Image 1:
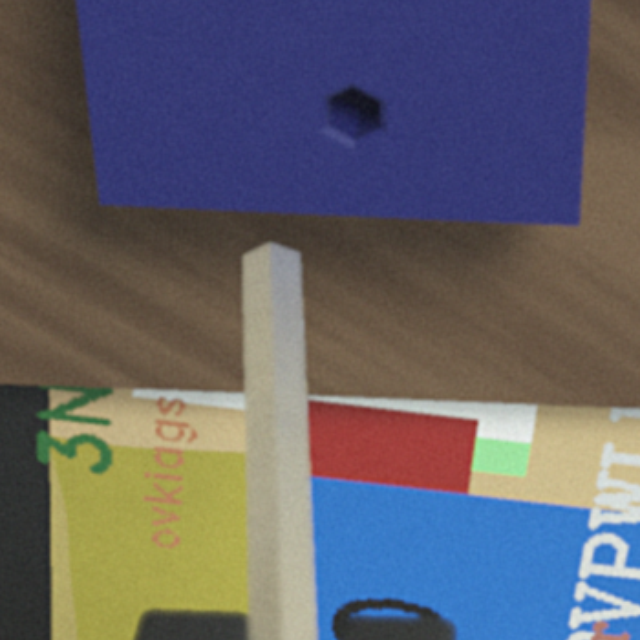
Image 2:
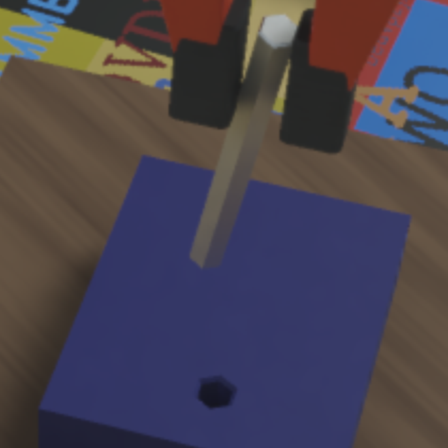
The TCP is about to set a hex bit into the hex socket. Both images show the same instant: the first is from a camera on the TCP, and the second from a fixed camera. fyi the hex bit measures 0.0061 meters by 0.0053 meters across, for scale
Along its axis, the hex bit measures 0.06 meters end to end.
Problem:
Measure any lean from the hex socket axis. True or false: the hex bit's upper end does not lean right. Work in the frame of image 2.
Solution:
false

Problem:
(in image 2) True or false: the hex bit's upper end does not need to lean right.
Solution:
true

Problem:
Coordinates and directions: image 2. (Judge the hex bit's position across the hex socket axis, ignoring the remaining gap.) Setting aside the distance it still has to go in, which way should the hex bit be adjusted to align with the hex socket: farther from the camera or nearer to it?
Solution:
Nearer

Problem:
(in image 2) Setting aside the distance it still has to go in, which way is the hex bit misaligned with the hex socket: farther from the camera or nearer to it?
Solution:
Farther

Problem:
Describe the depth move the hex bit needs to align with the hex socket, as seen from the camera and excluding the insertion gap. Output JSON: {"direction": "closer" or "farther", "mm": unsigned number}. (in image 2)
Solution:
{"direction": "closer", "mm": 2.6}

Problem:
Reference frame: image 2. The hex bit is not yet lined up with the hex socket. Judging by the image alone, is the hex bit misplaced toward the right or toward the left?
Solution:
Toward the left

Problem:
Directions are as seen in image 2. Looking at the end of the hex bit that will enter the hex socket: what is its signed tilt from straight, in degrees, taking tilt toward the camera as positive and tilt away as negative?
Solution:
-12°

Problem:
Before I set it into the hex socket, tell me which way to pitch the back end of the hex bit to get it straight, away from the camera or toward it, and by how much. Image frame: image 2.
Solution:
Away from the camera by 12°
